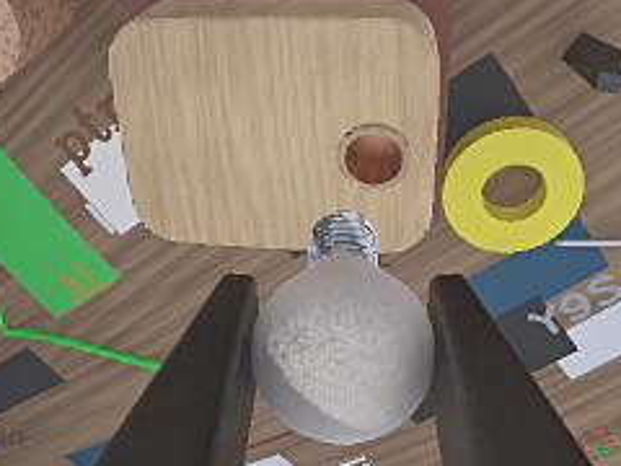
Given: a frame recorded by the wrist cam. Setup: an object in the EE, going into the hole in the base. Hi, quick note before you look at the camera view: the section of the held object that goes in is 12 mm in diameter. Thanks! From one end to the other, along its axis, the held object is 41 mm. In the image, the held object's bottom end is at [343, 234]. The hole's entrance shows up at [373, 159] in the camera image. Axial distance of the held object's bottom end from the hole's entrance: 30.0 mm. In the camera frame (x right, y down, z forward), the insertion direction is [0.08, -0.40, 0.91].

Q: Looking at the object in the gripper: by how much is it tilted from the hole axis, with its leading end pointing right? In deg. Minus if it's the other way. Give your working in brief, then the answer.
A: Leading end at [343, 234]
30 mm back along its center line: [343, 365]
If it were straight, that would be at [325, 353]
The difference has a component of 18.3 px right
At about 7.02 px/mm, that's 18.3 / 7.02 = 2.6 mm
Its tail end leans asin(2.6 / 30) = 5° that way, so its leading end points left
So: -5
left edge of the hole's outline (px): [344, 156]
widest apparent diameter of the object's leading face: 64 px
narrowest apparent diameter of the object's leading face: 49 px
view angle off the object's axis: 39 degrees
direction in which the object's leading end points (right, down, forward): [0.00, -0.47, 0.88]
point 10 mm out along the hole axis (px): [371, 182]
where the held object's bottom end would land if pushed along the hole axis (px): [354, 157]
